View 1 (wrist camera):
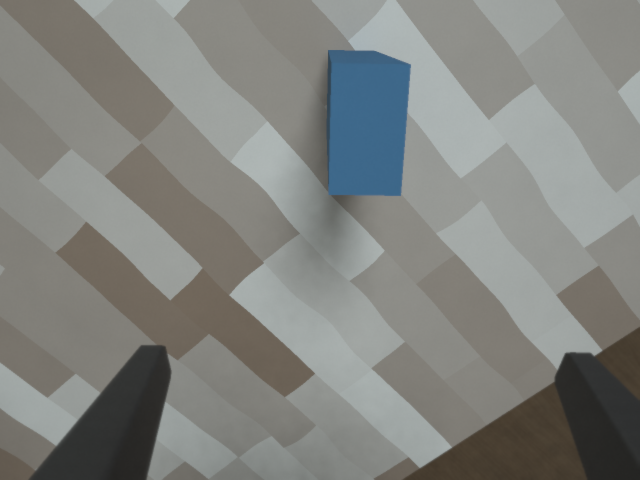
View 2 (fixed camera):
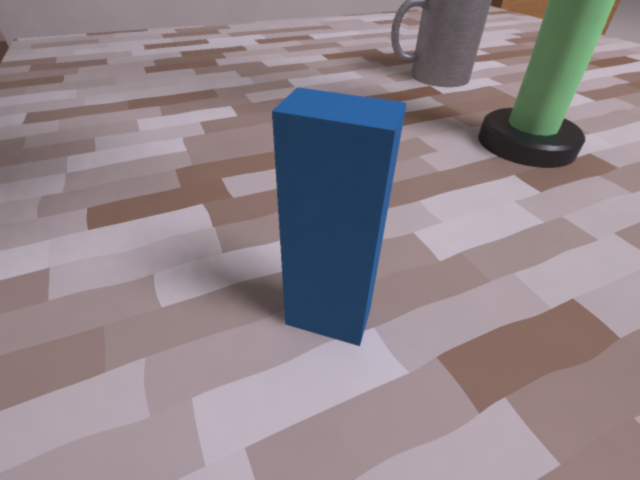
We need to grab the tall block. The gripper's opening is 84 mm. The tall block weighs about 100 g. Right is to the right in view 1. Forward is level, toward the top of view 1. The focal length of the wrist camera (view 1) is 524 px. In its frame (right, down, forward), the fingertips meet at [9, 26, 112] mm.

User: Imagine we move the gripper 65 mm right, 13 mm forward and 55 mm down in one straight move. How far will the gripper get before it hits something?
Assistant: All the way

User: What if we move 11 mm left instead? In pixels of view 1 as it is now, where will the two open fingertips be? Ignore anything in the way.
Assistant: [118, 358] and [509, 365]

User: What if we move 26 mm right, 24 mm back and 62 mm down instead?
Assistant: [301, 311] and [547, 315]

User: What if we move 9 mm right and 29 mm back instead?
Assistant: [222, 463] and [578, 469]
